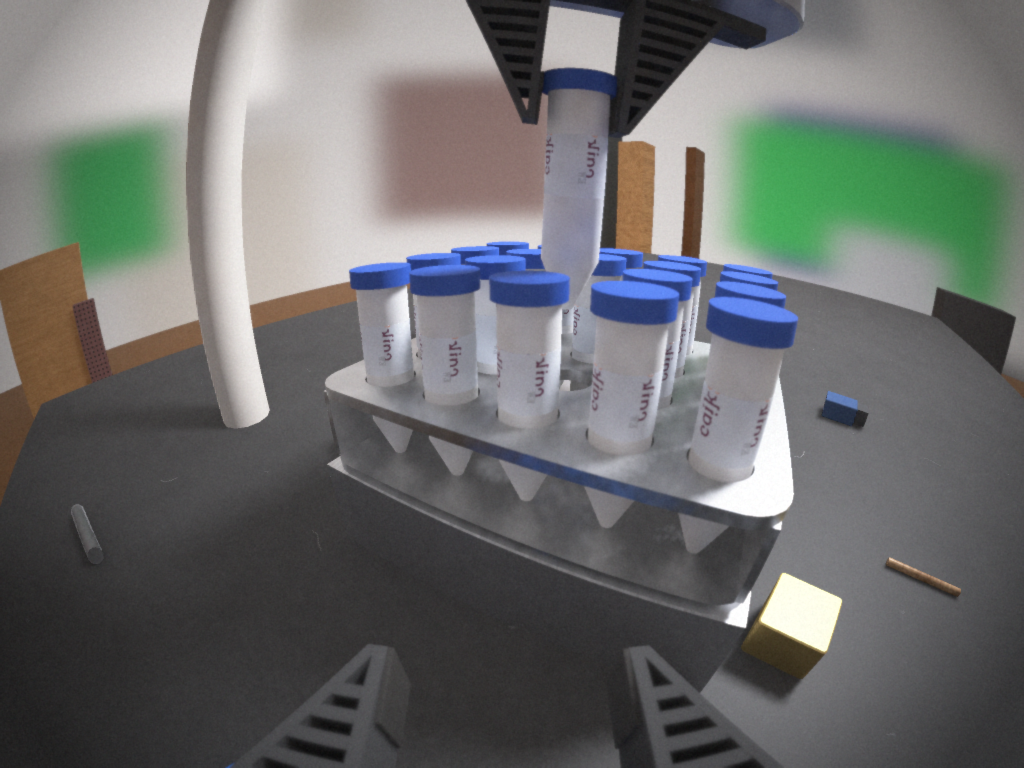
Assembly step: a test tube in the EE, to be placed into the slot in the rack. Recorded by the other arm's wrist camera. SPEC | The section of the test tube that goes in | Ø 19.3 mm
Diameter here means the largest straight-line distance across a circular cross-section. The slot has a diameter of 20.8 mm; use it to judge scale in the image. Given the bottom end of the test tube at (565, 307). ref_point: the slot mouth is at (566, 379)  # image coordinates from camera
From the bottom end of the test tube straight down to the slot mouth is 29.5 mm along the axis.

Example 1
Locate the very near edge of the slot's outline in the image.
(565, 390)

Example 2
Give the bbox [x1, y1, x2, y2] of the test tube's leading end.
[558, 305, 572, 309]

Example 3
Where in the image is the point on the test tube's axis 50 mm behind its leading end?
(575, 161)

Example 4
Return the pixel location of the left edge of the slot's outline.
(539, 378)

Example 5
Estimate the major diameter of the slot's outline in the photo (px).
54 px

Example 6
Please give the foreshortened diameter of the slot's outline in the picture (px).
21 px

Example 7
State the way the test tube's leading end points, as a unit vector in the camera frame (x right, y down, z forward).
[-0.03, 0.87, 0.49]

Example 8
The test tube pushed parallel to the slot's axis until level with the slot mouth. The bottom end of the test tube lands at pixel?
(562, 384)

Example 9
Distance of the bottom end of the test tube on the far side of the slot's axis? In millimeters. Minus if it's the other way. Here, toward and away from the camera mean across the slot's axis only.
-5.3

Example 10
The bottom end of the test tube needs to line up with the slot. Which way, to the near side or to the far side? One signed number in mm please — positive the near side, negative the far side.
-5.3

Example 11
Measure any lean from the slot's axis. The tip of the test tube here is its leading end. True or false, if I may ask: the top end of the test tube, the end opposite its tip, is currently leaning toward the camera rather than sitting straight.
True

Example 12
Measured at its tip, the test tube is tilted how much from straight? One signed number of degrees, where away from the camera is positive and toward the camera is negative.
+5°

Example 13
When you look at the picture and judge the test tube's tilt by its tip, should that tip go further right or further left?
The tip should go further right.

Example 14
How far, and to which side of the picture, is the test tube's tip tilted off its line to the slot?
3° to the left
